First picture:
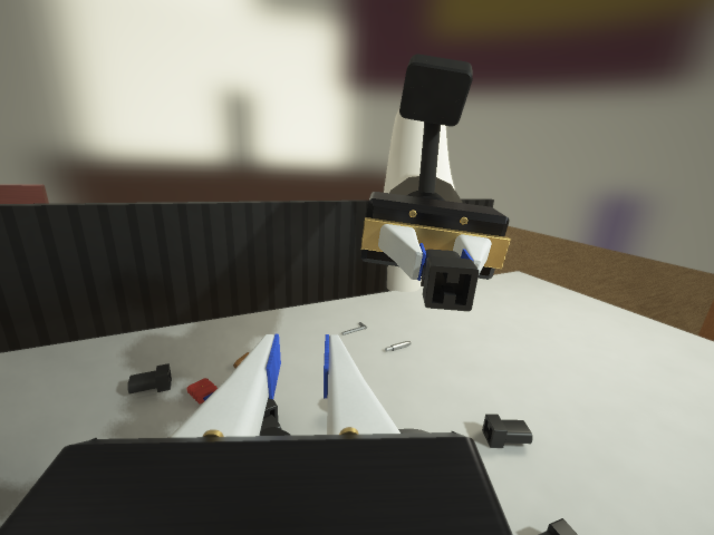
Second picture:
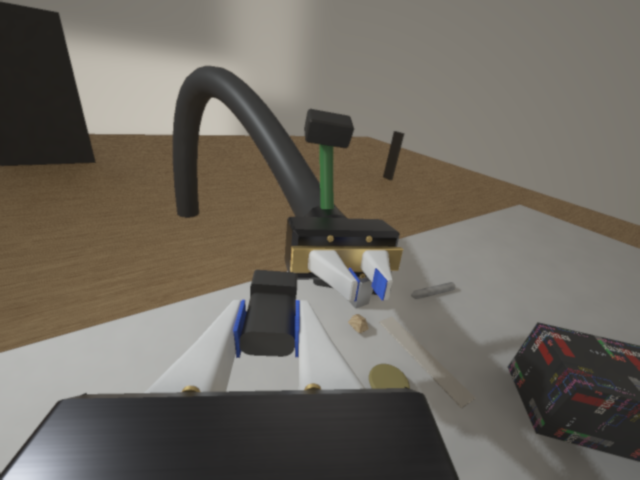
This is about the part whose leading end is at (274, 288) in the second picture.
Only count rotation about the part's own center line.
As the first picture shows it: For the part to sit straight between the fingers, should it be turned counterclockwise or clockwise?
clockwise
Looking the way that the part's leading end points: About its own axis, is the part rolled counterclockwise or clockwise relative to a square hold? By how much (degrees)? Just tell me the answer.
4° clockwise
